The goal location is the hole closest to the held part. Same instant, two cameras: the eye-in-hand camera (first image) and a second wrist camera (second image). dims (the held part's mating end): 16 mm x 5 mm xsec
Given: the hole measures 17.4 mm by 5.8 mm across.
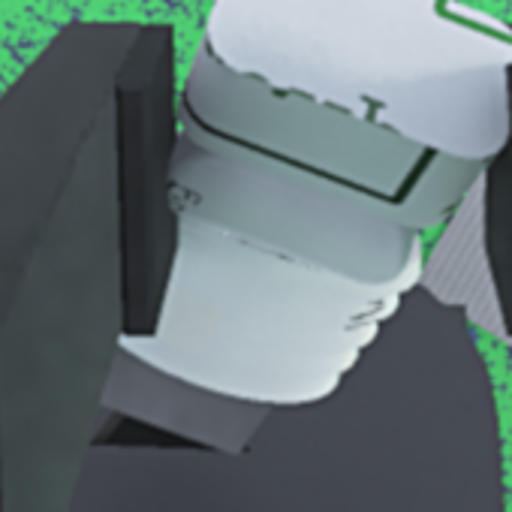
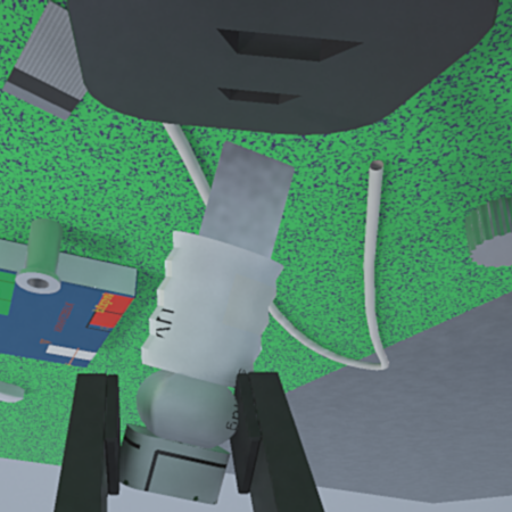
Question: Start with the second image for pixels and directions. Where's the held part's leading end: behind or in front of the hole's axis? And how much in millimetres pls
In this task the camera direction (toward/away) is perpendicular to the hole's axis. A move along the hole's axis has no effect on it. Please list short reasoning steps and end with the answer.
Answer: The second image: tip at (255, 156), hole at (256, 97)
The first image: tip at (169, 405), hole at (171, 422)
Let g be the gap along the axis, d the offset away from the second image's camera, and s the offset to the right in the second image
s ≈ 0.8 mm
In the second image it looks 11.1 mm out along the axis: 0.93 g + 0.36 d = 11.1
In the first image it looks 1.6 mm out along the axis: 0.37 g + 0.92 d - 0.14 s = 1.6
Solving: g = 13.3 mm, d = -3.5 mm
=> 3.5 mm in front
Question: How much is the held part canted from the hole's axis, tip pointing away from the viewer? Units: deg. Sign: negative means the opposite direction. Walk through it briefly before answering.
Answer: If it were straight, the held part would be seen about 74° from end-on
It's seen about 70° from end-on
Its rear end leans 74 - 70 = 4° toward the viewer, so its tip points away from the viewer
=> 4
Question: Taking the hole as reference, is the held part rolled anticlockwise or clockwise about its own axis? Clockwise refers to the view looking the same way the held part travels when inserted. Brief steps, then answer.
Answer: Across its tip, its midline runs from (222, 144) to (286, 168)
Matched to the hole, that would run from (220, 146) to (289, 166)
So it's rolled about 15° clockwise
=> clockwise
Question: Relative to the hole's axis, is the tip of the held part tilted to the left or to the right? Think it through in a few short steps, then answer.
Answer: Tip at (255, 156)
50 mm back along its center line: (190, 394)
If it were straight, that would be at (230, 401)
The difference has a component of 40.6 px to the left
At about 4.95 px/mm, that's 40.6 / 4.95 = 8.2 mm
Its rear end leans asin(8.2 / 50) = 9° that way, so its tip points to the right
=> right
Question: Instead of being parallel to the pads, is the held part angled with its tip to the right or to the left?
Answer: right
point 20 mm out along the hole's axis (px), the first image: (175, 344)
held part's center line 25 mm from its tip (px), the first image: (223, 308)
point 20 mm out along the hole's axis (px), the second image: (247, 193)
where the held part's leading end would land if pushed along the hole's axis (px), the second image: (261, 90)
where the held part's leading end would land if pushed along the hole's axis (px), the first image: (167, 454)
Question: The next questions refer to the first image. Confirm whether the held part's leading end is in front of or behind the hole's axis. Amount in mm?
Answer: 3.5 mm in front
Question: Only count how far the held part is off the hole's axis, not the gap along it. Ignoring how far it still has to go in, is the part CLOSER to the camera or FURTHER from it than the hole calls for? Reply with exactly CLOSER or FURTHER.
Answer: CLOSER
